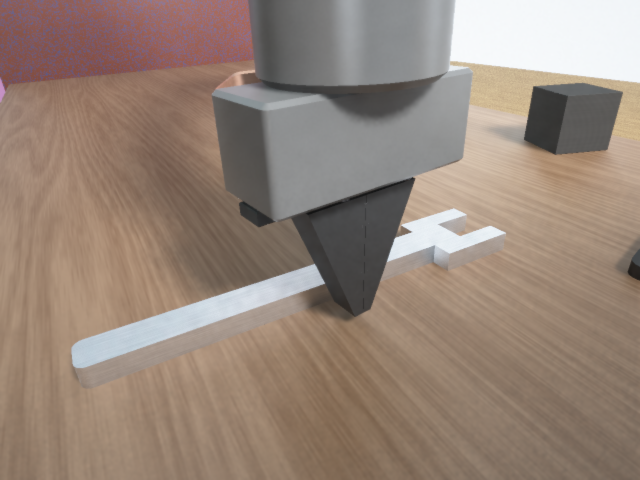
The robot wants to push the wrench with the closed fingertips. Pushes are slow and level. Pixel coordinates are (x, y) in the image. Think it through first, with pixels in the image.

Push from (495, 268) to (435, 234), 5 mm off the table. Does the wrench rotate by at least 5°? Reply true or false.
Center of mass: (335, 277)
Looking along the push, its line passes 82 mm right of the center of mass.
Pushing on the right turns it counterclockwise.
Answer: true
